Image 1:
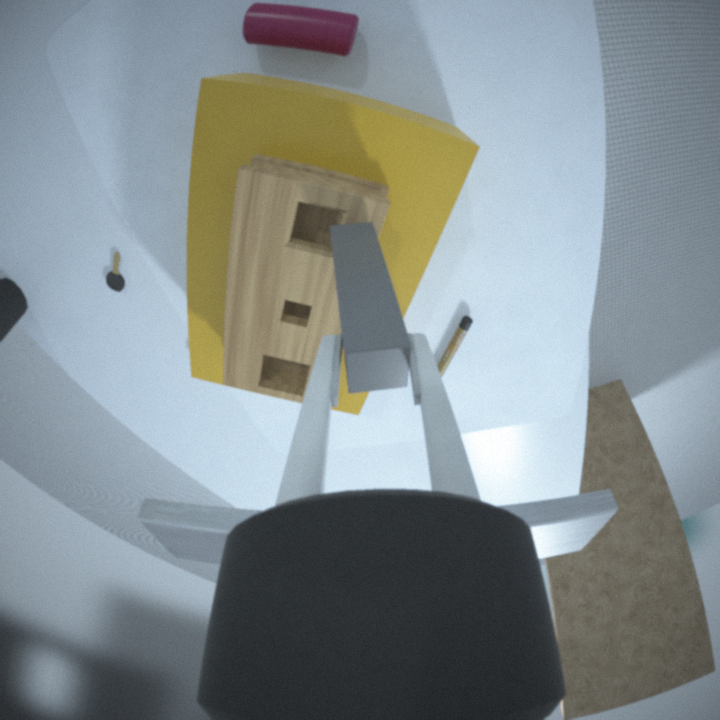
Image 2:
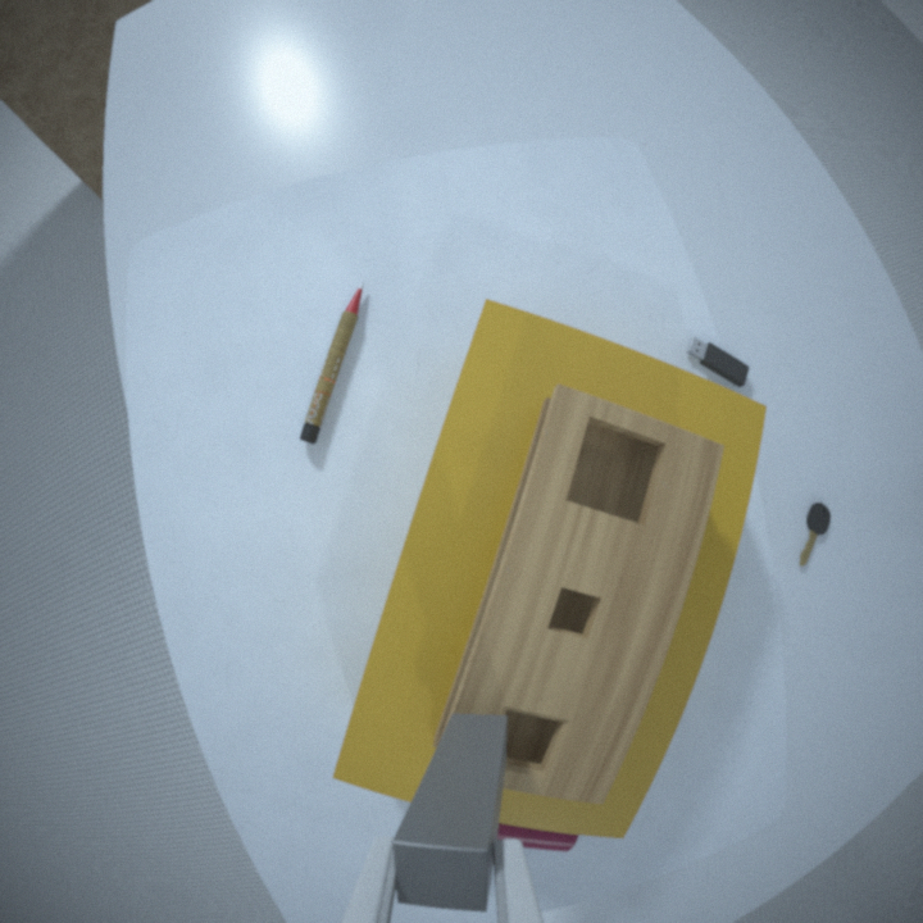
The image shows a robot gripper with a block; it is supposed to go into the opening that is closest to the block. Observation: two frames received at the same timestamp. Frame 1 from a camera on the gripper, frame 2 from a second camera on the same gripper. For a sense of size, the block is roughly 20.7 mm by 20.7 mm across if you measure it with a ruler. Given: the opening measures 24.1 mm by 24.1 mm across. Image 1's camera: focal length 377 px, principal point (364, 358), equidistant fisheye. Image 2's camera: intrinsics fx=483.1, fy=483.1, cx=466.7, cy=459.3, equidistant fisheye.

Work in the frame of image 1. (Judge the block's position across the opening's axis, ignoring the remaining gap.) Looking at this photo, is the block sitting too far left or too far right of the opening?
It's sitting too far right.

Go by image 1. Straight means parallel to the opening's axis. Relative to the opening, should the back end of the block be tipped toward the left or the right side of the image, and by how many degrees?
Toward the left side, 9.4 degrees

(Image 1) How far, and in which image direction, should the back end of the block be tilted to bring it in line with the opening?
9.4° to the left

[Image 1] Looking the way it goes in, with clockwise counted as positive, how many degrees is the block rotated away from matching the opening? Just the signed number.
-17.9

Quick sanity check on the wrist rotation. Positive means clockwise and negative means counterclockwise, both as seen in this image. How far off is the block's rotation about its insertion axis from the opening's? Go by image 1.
-17.9°
